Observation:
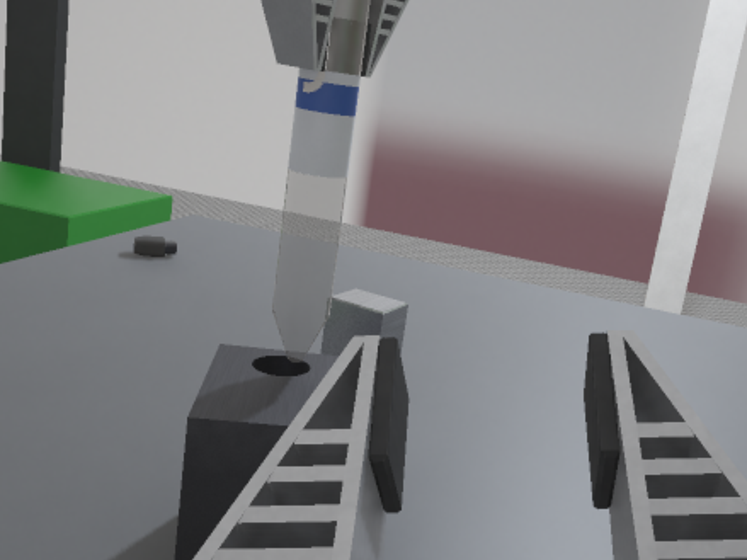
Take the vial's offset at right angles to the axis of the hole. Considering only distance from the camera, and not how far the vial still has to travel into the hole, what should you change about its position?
Move it farther from the camera

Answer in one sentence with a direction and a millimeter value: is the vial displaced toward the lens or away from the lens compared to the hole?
It is displaced 2.5 mm toward the lens.

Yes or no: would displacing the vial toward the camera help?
No

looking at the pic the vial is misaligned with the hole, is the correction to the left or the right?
to the left
